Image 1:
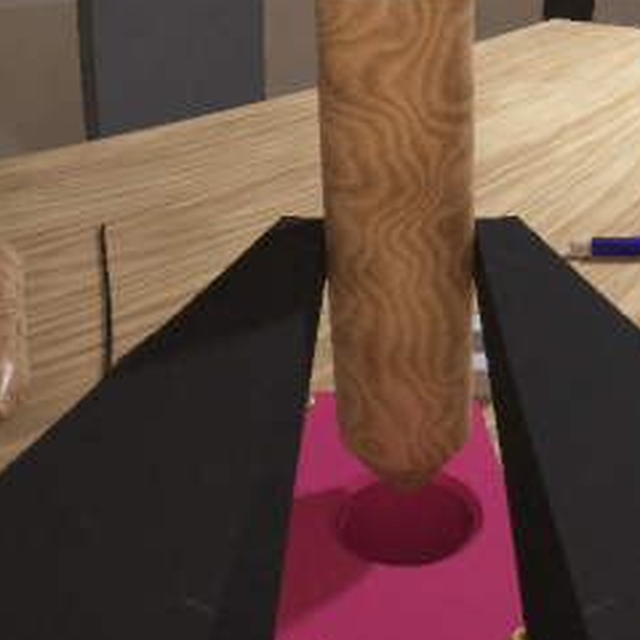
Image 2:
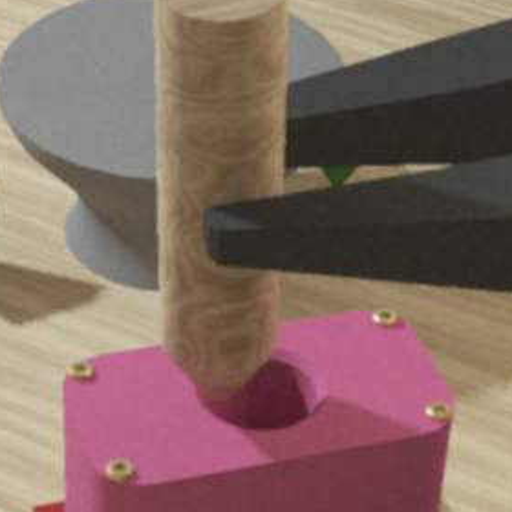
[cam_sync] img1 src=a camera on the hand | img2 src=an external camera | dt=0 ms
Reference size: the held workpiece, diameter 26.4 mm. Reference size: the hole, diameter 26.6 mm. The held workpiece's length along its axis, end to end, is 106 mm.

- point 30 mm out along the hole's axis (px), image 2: (267, 283)
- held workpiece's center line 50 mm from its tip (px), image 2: (219, 214)
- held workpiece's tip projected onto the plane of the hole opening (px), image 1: (406, 482)
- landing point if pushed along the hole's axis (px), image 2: (218, 391)
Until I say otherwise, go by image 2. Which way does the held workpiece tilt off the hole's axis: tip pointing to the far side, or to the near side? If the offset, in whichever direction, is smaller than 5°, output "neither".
neither
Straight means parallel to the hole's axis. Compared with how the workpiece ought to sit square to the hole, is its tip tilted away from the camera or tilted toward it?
Away from the camera
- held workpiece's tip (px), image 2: (218, 390)
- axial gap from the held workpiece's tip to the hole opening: 0.3 mm
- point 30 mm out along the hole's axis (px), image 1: (405, 408)
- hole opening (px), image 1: (405, 514)
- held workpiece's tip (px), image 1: (406, 481)
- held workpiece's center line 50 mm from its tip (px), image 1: (400, 286)
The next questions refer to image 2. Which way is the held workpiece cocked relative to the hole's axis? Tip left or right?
right
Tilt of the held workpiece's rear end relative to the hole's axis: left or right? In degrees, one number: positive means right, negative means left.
-1.5
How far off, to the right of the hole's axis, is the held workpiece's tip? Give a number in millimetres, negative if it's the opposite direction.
-9.7
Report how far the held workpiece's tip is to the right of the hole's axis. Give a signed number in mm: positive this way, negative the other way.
-9.7
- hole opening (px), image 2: (260, 387)
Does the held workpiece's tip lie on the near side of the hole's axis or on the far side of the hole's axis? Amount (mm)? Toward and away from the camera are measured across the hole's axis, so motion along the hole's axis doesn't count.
near side, 2.1 mm
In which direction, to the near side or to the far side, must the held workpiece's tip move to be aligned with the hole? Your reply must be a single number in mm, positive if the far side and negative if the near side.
2.1
